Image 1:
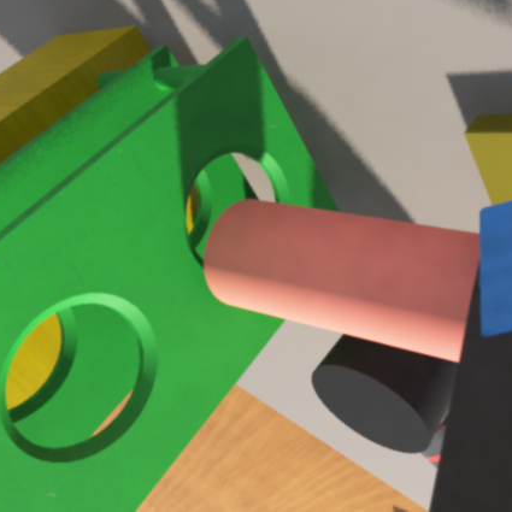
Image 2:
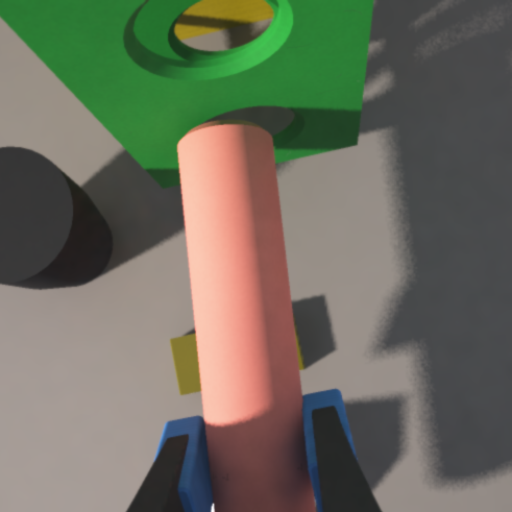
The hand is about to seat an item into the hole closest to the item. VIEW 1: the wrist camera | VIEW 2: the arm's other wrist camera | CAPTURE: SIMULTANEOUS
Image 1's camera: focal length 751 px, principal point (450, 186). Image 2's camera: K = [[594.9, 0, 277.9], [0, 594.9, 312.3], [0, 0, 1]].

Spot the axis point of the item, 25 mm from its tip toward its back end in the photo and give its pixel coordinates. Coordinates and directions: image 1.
(333, 269)
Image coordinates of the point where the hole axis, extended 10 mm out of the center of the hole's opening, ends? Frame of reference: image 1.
(274, 215)
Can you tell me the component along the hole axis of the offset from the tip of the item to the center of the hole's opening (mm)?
2.0
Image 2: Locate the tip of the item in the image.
(224, 136)
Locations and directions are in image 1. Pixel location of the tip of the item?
(238, 250)
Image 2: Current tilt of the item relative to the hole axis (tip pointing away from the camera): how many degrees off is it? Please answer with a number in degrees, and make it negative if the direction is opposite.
-1
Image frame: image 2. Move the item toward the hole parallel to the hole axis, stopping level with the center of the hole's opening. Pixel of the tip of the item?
(223, 128)
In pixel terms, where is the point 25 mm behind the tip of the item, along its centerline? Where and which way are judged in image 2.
(235, 241)
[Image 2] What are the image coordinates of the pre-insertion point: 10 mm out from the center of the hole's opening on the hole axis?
(254, 174)
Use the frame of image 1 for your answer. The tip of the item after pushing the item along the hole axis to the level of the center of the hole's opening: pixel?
(232, 249)
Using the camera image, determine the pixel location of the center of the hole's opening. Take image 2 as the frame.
(246, 134)
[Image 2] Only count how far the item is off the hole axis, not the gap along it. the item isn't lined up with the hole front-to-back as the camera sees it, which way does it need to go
back, away from the camera
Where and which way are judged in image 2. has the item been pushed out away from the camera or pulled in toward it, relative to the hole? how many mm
pulled in toward the camera, 6.1 mm
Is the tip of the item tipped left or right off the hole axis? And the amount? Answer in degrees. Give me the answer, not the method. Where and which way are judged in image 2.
5° right
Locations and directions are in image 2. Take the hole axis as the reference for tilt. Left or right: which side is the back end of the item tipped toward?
Left
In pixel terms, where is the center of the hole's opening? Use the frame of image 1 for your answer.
(241, 212)
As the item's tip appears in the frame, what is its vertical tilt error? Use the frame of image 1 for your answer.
Tip tilted up
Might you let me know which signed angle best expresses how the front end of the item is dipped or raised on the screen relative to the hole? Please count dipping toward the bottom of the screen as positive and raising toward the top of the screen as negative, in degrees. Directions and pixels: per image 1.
-3°
